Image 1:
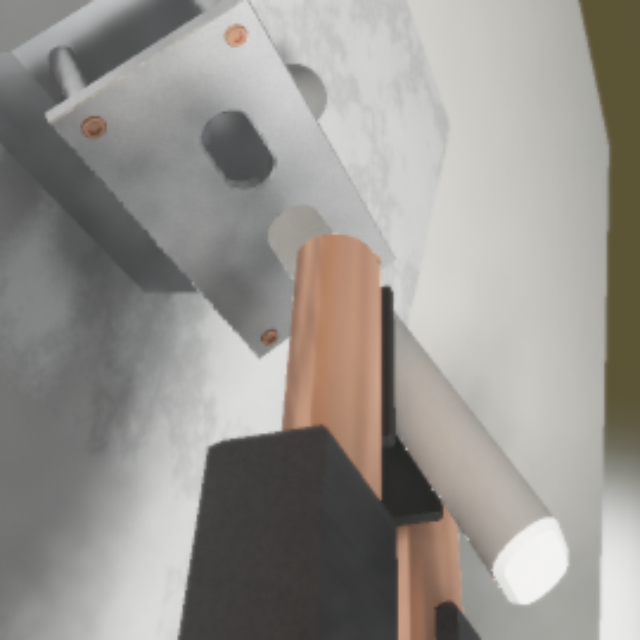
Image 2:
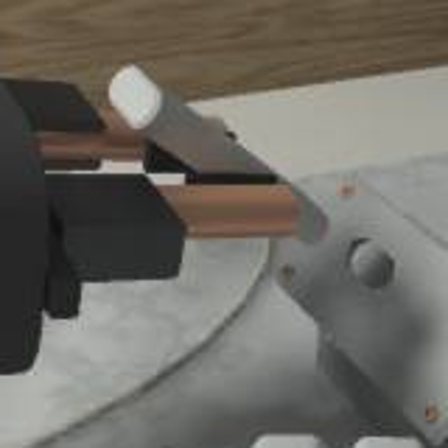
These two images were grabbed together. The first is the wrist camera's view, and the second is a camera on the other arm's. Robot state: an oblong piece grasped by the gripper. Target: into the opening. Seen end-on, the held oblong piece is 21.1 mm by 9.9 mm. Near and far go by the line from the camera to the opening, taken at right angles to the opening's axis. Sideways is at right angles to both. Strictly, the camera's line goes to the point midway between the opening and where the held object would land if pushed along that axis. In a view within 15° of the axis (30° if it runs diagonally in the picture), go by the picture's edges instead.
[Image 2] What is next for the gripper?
Tilt the oblong piece's rear end 2 degrees further from the camera, pivoting on its leading end. Roll it 2 degrees anticlockwise, as seen from its rear end. Then slide it straight in.

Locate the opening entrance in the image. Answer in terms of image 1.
(240, 153)

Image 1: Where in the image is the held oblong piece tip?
(301, 243)

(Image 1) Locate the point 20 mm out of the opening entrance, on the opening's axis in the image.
(279, 210)

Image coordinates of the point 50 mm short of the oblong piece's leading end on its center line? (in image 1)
(465, 469)

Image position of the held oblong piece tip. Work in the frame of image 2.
(305, 219)

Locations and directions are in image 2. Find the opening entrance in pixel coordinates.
(368, 262)

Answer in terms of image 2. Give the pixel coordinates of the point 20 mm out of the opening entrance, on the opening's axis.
(327, 234)

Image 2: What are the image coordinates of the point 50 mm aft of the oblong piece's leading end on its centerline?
(179, 128)

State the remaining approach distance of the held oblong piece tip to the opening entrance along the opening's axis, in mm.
29.9 mm

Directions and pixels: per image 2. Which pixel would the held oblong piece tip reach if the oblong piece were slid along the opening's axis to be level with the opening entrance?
(368, 262)

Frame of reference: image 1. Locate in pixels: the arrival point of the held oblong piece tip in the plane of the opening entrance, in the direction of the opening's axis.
(240, 153)
